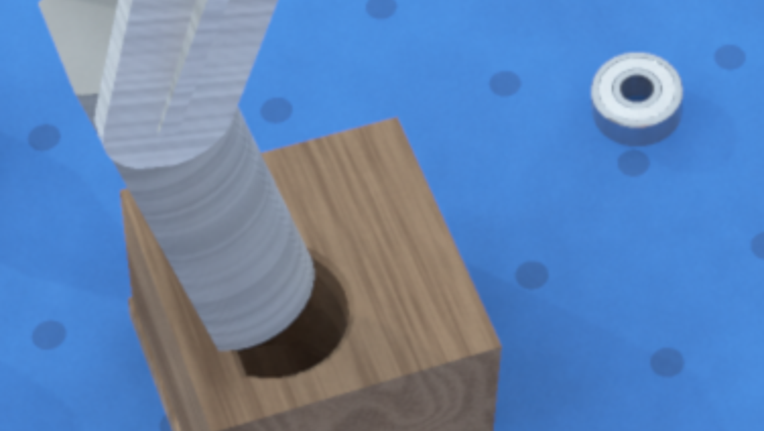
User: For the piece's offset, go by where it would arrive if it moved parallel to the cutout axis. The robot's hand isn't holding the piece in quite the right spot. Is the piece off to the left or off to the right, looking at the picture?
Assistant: It's off to the left.
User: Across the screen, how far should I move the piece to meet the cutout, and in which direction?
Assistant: 5.0 mm to the right
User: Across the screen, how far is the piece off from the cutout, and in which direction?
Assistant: 5.0 mm to the left
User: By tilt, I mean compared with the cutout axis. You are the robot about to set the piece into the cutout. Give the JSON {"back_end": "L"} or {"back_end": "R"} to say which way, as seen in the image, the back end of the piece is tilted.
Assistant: {"back_end": "L"}
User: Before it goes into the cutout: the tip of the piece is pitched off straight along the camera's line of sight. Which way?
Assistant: Toward the lens
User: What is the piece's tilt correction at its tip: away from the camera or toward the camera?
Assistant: The tip needs 4° away from the camera.
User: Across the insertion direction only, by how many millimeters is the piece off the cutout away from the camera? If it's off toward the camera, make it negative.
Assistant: -1.5 mm
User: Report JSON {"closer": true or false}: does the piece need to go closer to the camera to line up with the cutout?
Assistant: {"closer": false}
